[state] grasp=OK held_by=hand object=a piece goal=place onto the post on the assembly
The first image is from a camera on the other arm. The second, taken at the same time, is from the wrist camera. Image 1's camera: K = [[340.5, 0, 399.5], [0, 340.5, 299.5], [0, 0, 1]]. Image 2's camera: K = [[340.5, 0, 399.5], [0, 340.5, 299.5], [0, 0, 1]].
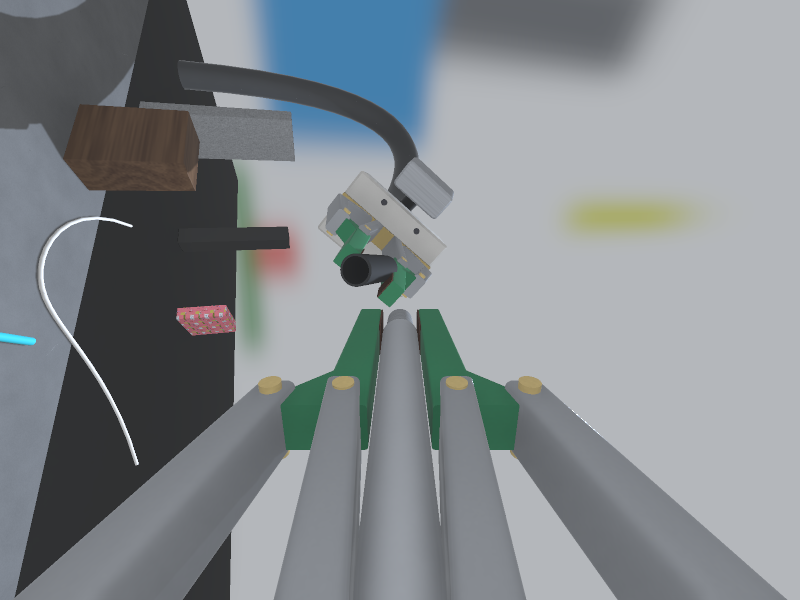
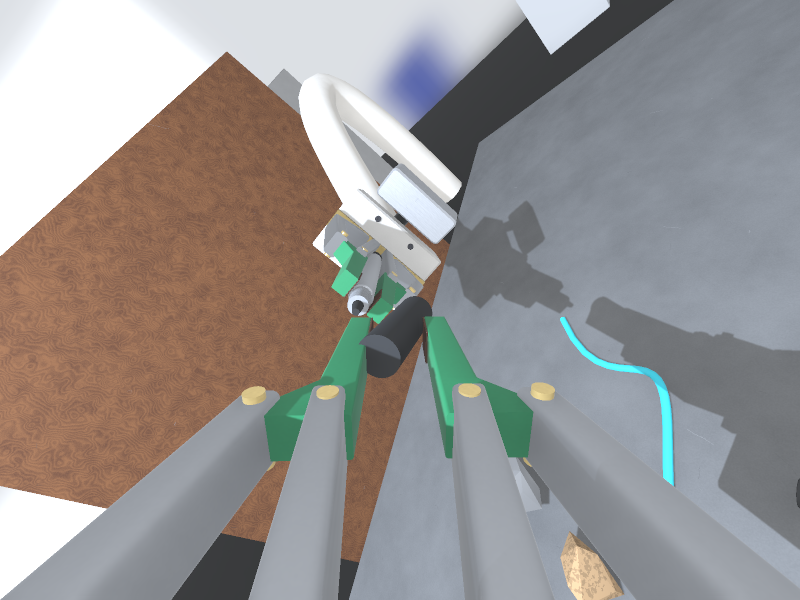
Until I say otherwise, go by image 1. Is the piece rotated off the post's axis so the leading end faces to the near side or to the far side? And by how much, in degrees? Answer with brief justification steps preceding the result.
Leading end at (355, 270)
30 mm back along its center line: (377, 268)
If it were straight, that would be at (363, 256)
The difference has a component of 8.4 px to the far side
At about 1.99 px/mm, that's 8.4 / 1.99 = 4.2 mm
Its rear end leans asin(4.2 / 30) = 8° that way, so its leading end points to the near side
Final answer: 8° to the near side

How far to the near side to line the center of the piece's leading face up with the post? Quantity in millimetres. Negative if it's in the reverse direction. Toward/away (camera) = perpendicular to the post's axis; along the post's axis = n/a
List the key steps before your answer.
Image 1: leading end at (355, 270), post at (399, 312)
Image 2: leading end at (415, 312), post at (355, 312)
Let g be the gap along the axis, d the offset away from image 1's camera, and s the offset to the right in image 1
s ≈ -21.4 mm
In image 1 it looks 17.1 mm out along the axis: 0.34 g - 0.92 d - 0.21 s = 17.1
In image 2 it looks -7.9 mm out along the axis: 0.34 g + 0.93 d - 0.12 s = -7.9
Solving: g = 3.3 mm, d = -12.5 mm
Final answer: -12.5

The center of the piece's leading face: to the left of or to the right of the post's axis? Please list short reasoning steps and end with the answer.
Leading end at (355, 270), post at (399, 312)
Gap along the axis ≈ 3.6 mm
Pushed straight on, it lands at (354, 272)
Its miss has a component of 53.0 px left
Scale that way ≈ 2.48 px/mm
Offset = 53.0 / 2.48 = 21.4 mm
Final answer: left

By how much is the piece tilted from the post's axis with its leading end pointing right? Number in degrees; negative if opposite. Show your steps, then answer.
Leading end at (355, 270)
30 mm back along its center line: (377, 268)
If it were straight, that would be at (363, 256)
The difference has a component of 17.0 px right
At about 2.05 px/mm, that's 17.0 / 2.05 = 8.3 mm
Its rear end leans asin(8.3 / 30) = 16° that way, so its leading end points left
Final answer: -16

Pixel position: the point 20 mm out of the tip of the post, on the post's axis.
(399, 297)

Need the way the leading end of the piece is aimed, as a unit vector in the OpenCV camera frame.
[-0.24, 0.11, -0.97]

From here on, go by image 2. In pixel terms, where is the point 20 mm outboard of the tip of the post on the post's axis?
(349, 330)

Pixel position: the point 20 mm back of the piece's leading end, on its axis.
(401, 329)

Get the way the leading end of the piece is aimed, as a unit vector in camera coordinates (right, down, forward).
[0.30, -0.27, 0.91]

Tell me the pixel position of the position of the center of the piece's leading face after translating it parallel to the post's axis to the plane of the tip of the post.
(415, 309)

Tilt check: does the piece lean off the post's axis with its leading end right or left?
right
